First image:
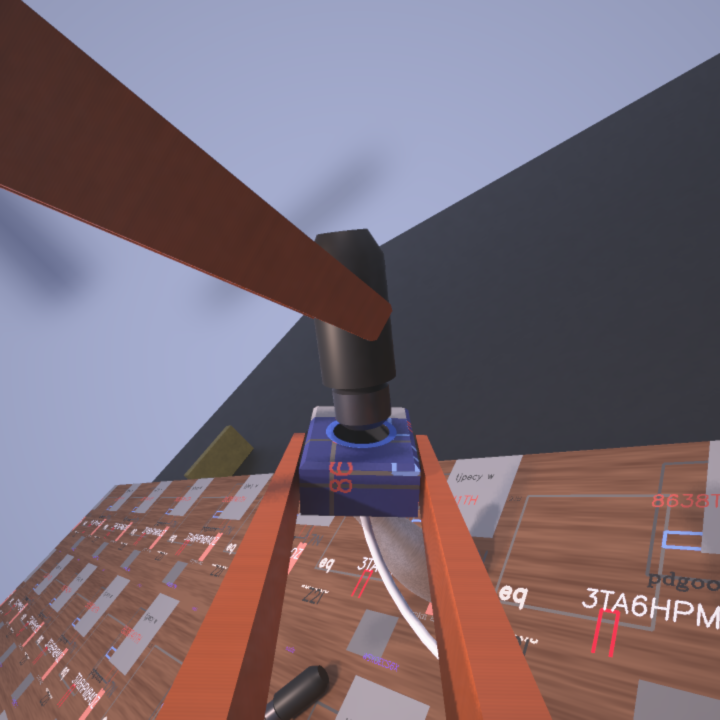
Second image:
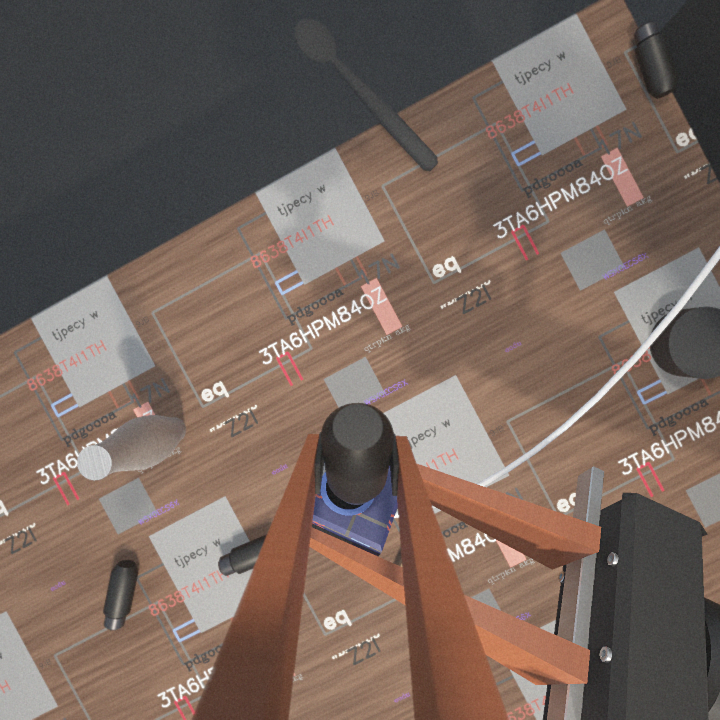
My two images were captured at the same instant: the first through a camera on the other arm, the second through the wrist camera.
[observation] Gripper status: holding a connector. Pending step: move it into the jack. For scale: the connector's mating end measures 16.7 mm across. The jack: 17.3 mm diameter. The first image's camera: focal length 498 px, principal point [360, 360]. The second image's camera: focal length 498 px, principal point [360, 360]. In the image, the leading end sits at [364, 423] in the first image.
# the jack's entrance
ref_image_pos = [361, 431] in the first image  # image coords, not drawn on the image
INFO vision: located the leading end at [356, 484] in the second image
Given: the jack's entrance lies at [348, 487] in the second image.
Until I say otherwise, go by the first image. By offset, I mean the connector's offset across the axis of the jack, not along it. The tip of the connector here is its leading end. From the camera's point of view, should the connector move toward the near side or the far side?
Toward the far side.

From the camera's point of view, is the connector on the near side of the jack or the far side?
The near side.
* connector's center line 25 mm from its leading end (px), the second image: [356, 462]
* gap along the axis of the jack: 3.8 mm
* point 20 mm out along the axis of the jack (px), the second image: [355, 466]
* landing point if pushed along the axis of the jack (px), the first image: [364, 434]

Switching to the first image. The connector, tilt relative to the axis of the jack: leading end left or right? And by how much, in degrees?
right, 7°
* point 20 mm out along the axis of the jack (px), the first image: [362, 369]

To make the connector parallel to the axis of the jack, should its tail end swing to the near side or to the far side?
near side

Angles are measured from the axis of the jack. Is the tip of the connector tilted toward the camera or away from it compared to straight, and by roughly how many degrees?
Toward the camera, 5°
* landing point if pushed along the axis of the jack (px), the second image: [355, 488]
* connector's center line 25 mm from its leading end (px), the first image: [355, 341]

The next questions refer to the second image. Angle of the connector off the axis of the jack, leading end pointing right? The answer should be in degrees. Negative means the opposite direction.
6

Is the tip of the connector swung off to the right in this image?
Yes.
